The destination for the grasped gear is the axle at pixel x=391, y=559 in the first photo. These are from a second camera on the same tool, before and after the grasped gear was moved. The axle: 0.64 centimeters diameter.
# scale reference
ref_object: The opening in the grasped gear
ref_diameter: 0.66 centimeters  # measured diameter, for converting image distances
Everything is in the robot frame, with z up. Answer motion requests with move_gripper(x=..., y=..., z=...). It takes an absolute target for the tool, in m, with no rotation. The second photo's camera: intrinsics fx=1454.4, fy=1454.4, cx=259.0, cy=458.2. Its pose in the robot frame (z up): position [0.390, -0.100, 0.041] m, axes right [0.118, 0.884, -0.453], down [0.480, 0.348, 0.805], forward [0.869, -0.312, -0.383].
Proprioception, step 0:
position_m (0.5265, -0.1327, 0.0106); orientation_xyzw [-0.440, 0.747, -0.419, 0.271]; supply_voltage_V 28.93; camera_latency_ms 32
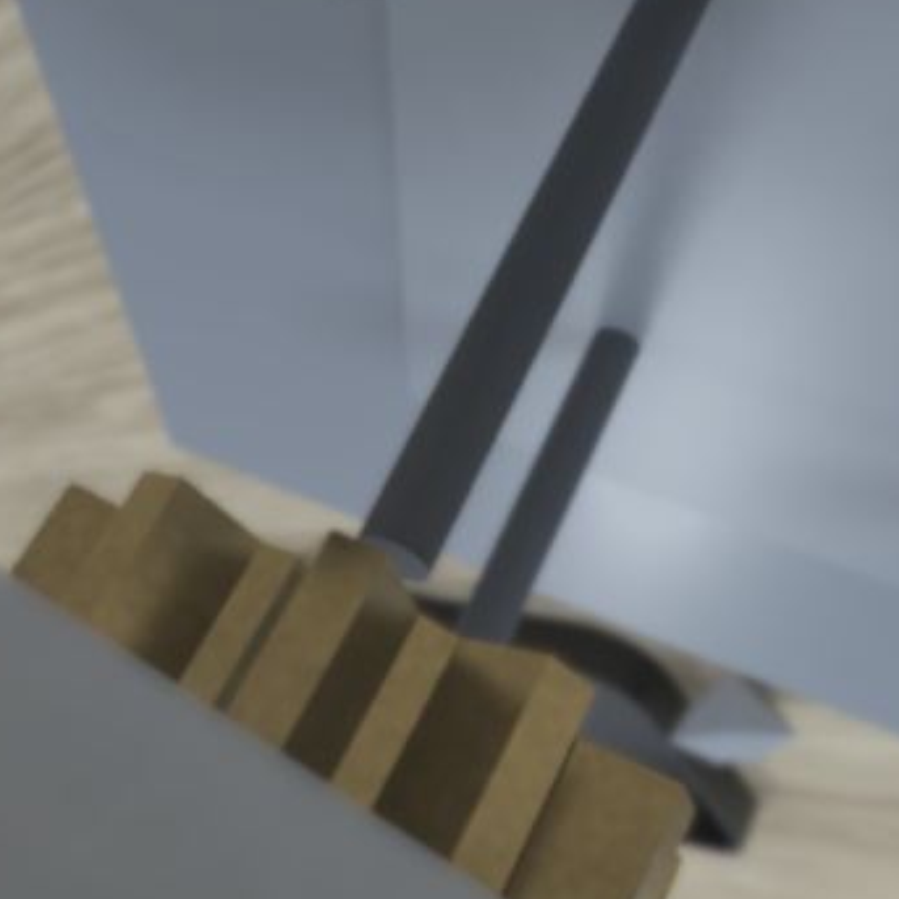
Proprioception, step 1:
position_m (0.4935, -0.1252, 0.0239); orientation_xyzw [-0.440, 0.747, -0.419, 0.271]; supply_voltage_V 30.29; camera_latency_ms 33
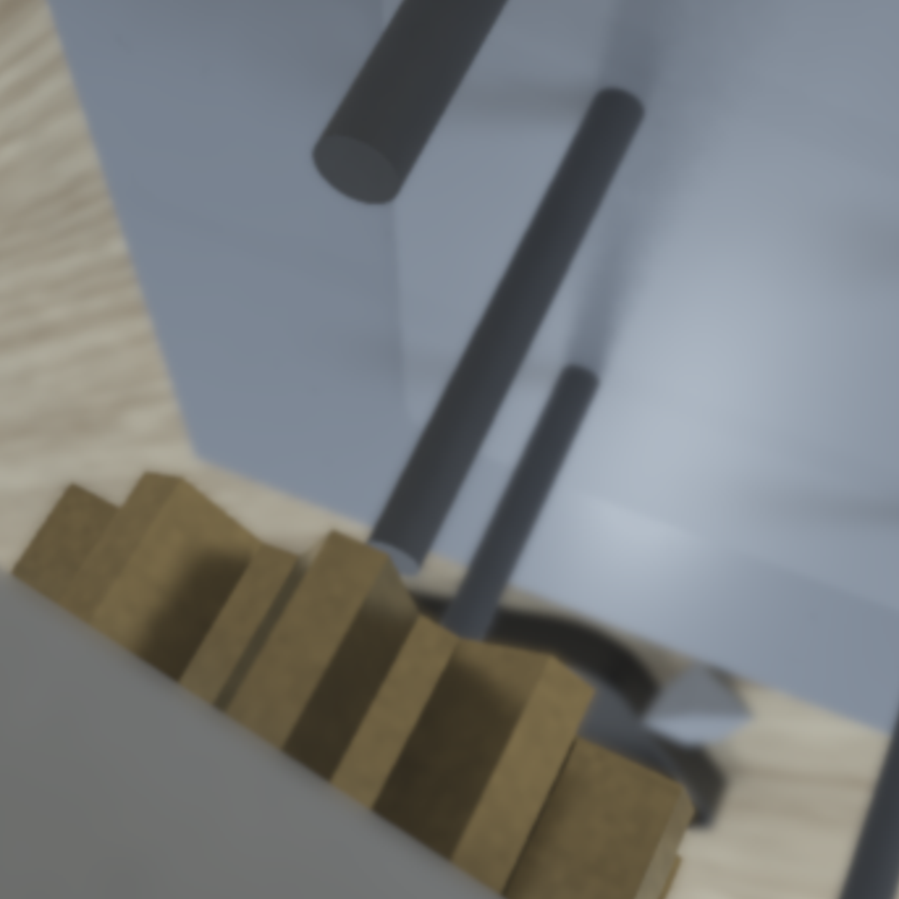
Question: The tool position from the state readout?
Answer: (0.4935, -0.1252, 0.0239)
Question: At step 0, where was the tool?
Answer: (0.5265, -0.1327, 0.0106)
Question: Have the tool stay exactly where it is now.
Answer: move_gripper(x=0.4935, y=-0.1252, z=0.0239)
